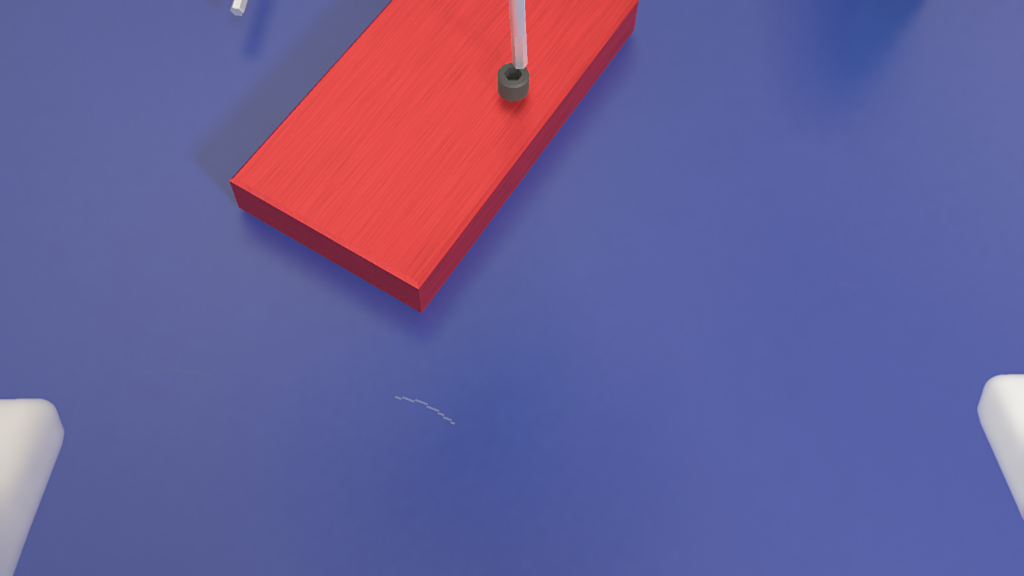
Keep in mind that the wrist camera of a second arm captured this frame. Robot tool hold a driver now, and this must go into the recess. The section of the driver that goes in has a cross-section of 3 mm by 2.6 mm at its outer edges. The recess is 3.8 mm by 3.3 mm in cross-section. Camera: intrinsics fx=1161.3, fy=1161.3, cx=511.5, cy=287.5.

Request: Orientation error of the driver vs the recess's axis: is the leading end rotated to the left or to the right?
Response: Right
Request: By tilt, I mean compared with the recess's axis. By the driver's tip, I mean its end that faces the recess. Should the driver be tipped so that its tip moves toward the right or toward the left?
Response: Its tip should move toward the left.
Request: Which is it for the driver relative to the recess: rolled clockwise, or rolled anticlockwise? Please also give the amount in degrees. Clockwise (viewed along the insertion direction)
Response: 0°
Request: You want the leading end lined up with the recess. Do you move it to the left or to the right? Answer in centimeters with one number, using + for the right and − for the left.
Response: -0.1
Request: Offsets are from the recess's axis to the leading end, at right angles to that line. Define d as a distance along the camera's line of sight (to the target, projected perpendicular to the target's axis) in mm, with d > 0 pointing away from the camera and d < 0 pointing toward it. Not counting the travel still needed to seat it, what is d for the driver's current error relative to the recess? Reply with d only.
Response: 2
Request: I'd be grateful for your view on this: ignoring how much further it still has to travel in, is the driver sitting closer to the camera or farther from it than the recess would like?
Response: farther
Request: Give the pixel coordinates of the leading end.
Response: [520, 64]
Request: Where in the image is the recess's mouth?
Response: [513, 73]
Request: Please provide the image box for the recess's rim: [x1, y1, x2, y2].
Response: [504, 67, 522, 80]
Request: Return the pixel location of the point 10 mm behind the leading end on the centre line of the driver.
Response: [518, 31]
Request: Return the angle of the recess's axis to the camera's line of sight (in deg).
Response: 39°
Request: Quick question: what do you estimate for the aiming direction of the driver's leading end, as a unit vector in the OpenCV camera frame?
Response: [0.04, 0.47, 0.88]
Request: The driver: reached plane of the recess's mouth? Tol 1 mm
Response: Yes
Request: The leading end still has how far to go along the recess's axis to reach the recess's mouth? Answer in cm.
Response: 0.0 cm
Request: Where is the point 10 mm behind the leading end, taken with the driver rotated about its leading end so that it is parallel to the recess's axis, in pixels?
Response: [521, 31]
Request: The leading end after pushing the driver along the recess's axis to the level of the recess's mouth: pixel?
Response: [520, 65]
